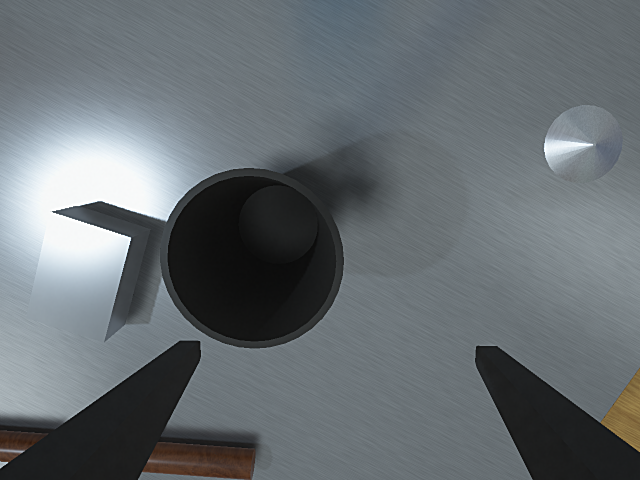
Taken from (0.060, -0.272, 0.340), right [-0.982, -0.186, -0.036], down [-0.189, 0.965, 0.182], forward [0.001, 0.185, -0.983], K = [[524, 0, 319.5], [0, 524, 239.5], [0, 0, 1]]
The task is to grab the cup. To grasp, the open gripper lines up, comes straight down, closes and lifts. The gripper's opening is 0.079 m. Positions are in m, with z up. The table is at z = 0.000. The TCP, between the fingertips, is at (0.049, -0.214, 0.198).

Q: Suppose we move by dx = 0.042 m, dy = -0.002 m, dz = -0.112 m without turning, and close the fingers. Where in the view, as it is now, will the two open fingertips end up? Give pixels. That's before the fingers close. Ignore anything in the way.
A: (176, 243) and (334, 245)

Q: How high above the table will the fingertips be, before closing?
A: 0.086 m

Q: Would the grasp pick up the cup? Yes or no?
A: No

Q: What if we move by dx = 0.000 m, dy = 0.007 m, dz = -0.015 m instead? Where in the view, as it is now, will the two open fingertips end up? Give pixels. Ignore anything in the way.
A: (208, 351) and (456, 355)

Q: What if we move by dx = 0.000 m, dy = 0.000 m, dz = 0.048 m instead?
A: (137, 442) and (538, 452)
